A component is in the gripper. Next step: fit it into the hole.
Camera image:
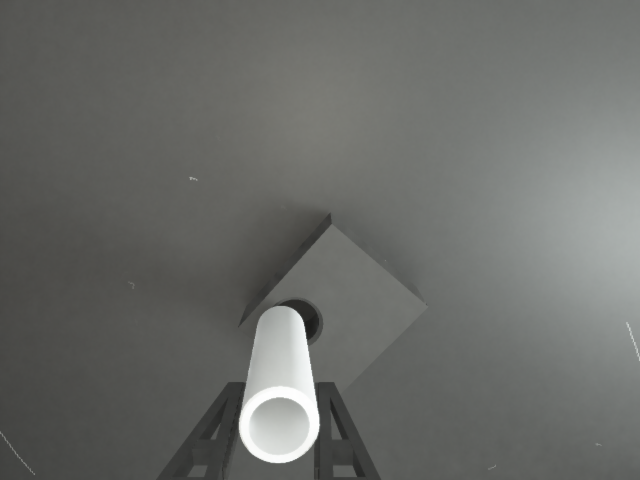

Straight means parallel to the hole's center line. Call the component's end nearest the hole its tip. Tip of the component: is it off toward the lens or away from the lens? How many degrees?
Away from the lens, 9°
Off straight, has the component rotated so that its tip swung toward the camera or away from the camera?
Away from the camera
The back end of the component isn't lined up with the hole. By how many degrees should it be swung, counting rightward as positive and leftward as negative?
-3°
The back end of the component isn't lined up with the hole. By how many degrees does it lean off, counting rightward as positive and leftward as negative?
+3°
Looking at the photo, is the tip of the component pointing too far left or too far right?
It's pointing too far left.
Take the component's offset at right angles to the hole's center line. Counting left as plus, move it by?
-6.2 mm
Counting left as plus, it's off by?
6.2 mm
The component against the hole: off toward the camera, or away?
away
